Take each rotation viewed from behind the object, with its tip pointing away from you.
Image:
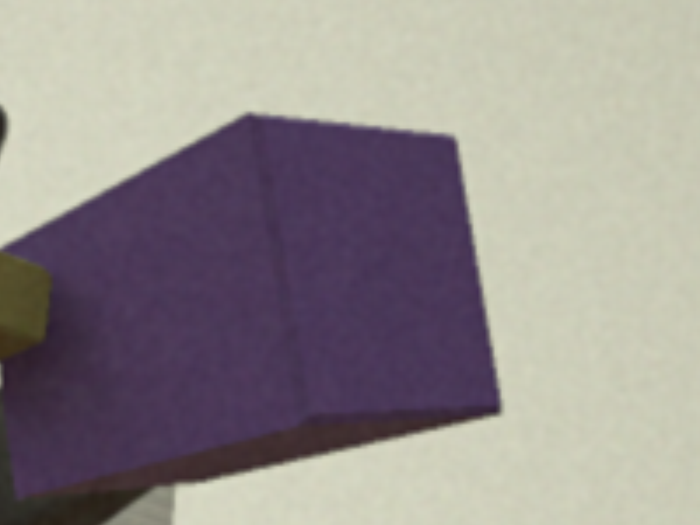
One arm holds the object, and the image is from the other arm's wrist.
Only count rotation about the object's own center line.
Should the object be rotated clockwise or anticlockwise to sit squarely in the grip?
anticlockwise
